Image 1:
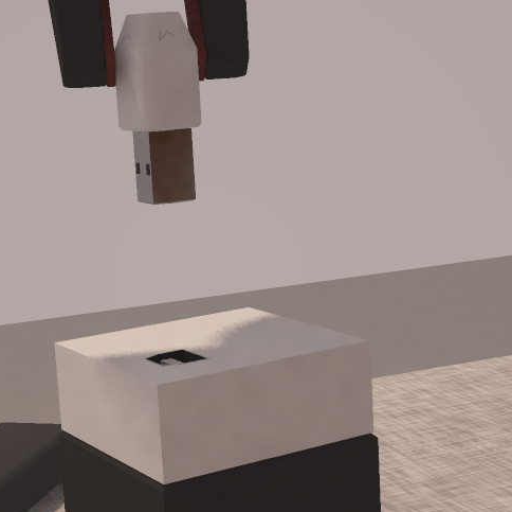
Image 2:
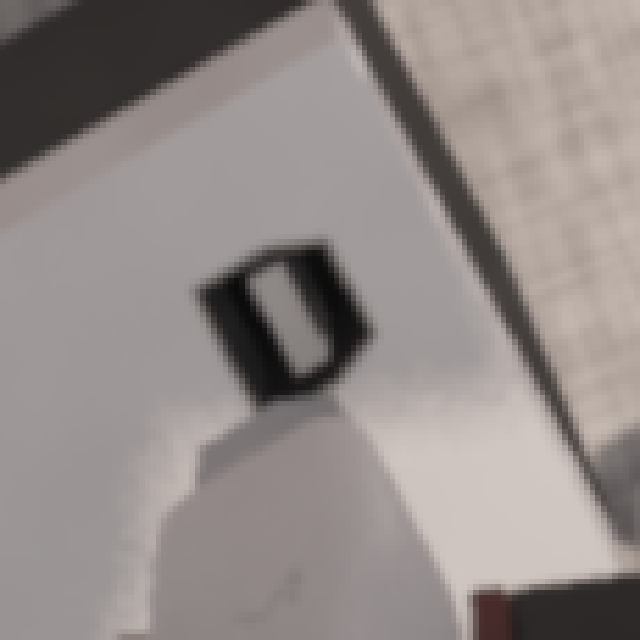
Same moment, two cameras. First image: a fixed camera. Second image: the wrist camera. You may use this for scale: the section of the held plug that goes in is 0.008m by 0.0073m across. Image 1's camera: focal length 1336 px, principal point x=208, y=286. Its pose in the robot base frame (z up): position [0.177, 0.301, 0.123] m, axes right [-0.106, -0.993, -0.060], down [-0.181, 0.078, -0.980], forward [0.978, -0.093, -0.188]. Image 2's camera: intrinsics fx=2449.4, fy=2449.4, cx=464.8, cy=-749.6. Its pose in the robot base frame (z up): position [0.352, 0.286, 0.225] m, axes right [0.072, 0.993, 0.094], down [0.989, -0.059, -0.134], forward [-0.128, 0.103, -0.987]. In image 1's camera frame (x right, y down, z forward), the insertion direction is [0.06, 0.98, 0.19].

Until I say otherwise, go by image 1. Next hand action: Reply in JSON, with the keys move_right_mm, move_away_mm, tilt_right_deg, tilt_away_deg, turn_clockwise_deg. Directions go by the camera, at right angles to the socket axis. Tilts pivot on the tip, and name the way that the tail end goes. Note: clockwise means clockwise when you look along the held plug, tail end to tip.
{"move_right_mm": -0.1, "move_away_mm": 0.1, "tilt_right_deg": 0, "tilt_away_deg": 0, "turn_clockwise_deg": 0}
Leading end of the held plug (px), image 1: x=164, y=201
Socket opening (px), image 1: x=174, y=358
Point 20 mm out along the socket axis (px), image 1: x=166, y=241
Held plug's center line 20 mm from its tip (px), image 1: x=156, y=79
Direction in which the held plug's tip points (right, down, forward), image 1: [0.06, 0.98, 0.19]
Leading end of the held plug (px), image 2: x=299, y=480
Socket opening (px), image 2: x=289, y=322
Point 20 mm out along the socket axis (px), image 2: x=298, y=435
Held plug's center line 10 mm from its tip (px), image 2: x=305, y=559
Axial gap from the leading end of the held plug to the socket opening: 26.8 mm
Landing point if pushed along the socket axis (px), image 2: x=287, y=321
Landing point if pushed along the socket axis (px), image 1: x=175, y=358
